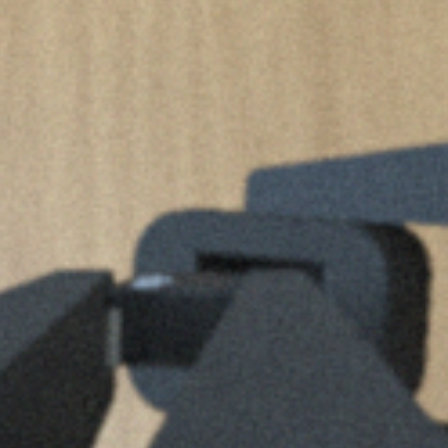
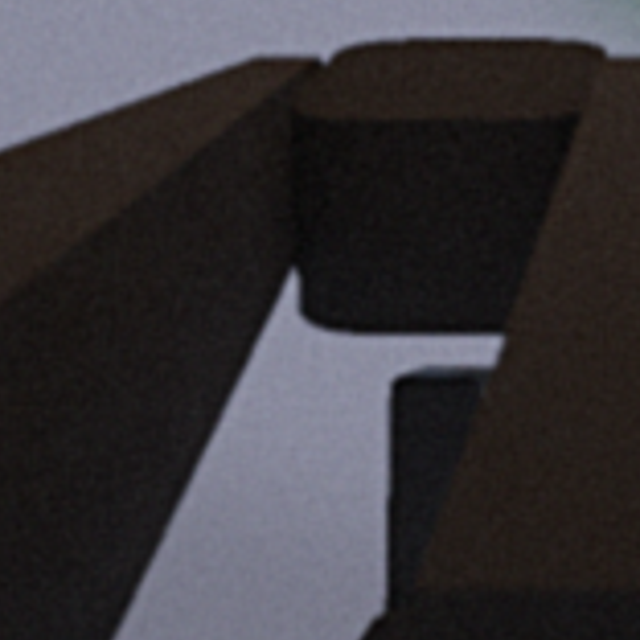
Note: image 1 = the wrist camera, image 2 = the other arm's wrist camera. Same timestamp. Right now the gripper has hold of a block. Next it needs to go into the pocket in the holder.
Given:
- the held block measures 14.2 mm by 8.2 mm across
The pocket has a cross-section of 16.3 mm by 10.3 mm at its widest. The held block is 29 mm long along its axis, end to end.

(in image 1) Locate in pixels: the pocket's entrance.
(258, 300)
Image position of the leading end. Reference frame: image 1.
(205, 307)
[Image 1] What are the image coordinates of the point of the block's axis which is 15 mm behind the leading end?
(189, 317)
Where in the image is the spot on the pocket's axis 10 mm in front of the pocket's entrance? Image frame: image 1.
(227, 305)
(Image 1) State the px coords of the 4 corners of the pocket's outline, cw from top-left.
(199, 253), (325, 264), (319, 348), (194, 337)
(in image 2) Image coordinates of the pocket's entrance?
(436, 276)
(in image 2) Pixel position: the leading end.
(448, 370)
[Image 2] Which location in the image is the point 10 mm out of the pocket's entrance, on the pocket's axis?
(438, 380)
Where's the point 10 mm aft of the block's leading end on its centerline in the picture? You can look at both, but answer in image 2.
(446, 479)
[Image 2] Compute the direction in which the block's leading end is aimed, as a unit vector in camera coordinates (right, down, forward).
[0.00, -0.99, 0.12]
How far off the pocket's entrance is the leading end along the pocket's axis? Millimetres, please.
10 mm
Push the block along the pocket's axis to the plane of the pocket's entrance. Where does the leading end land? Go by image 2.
(446, 266)
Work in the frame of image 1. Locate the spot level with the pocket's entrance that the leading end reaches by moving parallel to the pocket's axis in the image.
(237, 303)
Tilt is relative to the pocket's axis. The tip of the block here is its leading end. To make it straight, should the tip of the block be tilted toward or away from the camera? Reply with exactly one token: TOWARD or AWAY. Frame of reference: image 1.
TOWARD
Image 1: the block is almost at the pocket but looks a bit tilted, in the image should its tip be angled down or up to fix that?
its tip should be angled down.
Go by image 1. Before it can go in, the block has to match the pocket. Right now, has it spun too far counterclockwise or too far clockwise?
counterclockwise
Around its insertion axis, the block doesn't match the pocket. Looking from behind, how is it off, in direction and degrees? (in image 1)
Counter-clockwise by 3.1°
